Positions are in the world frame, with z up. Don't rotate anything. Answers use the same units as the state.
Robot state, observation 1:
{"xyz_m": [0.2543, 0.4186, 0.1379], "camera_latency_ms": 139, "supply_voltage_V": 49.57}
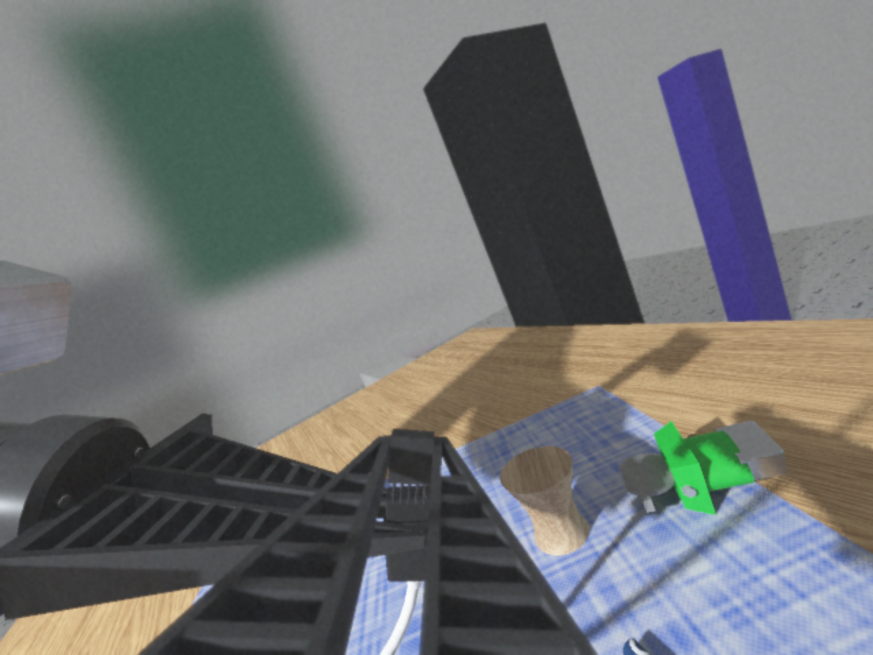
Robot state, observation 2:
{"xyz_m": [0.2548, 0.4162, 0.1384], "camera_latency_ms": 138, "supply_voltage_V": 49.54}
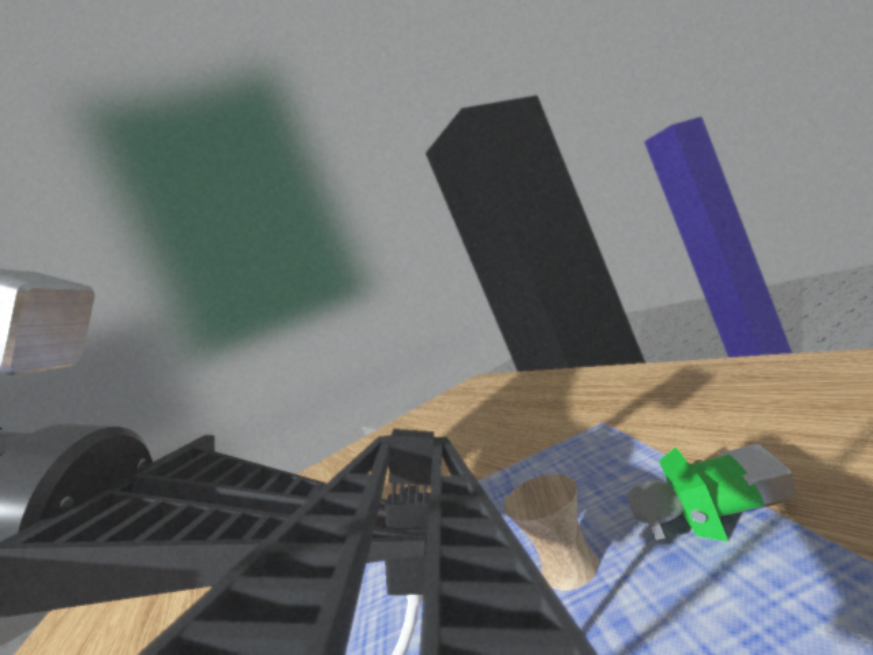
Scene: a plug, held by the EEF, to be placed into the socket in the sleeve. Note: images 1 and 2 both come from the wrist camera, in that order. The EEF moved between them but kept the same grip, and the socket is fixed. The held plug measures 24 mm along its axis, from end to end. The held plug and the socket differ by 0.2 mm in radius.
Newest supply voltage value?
49.54 V
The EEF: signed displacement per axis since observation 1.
[0.0005, -0.0024, 0.0005]
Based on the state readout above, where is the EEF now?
[0.2548, 0.4162, 0.1384]
